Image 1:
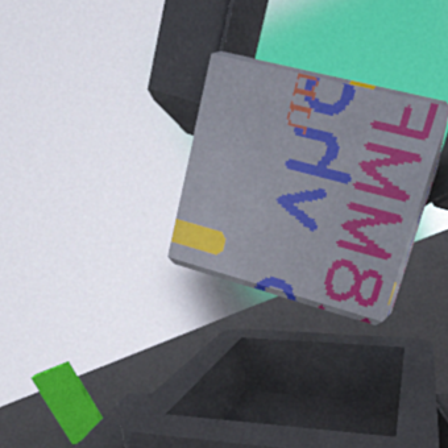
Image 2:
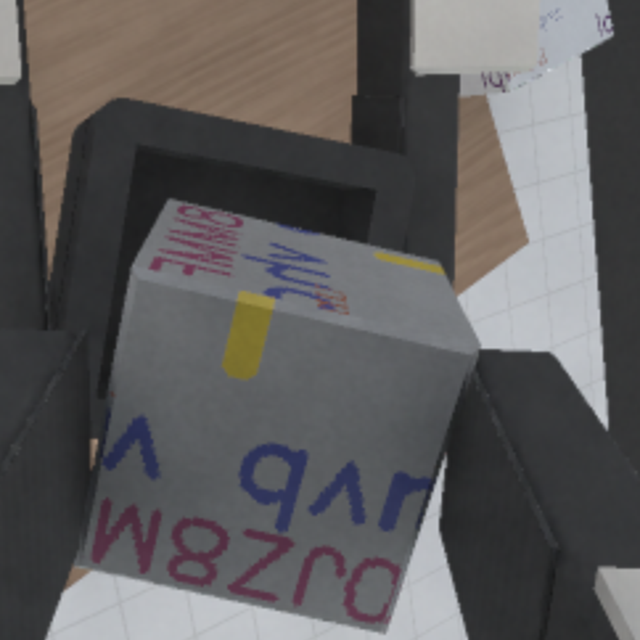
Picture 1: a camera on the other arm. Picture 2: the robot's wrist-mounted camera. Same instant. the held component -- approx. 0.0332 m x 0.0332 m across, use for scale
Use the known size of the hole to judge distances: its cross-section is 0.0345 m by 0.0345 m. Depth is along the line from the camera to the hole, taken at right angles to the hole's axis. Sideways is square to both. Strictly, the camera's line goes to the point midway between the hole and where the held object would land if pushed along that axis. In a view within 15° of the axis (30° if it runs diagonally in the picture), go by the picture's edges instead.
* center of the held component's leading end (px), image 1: (295, 293)
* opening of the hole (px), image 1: (301, 376)
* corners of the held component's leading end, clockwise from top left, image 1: (173, 264), (243, 273), (385, 315), (375, 325)
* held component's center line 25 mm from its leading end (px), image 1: (336, 147)
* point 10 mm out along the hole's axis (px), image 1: (300, 321)
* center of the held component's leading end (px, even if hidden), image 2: (272, 352)
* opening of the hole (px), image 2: (239, 291)
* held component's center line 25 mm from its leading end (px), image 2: (268, 443)
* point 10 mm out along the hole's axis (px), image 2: (258, 299)
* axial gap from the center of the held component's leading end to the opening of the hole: 13.1 mm
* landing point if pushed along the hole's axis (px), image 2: (247, 337)
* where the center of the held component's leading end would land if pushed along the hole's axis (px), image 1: (297, 361)
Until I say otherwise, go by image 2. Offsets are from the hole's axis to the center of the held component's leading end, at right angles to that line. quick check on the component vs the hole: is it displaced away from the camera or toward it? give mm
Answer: away from the camera, 4.0 mm
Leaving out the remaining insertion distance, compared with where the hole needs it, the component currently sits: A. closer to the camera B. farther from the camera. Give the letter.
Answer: B
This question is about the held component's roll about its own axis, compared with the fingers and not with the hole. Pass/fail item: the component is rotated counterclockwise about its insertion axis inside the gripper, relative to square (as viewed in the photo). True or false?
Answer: False
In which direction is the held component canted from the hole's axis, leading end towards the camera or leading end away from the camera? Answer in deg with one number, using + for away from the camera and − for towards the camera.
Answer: 9
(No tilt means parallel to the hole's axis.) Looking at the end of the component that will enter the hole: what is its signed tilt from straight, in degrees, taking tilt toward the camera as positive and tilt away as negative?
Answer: -9°
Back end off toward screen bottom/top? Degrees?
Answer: Toward screen bottom, 18°
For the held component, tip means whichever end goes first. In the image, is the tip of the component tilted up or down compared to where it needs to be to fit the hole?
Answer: up
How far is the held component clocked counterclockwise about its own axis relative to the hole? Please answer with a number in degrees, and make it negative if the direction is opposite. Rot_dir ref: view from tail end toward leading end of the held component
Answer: -1
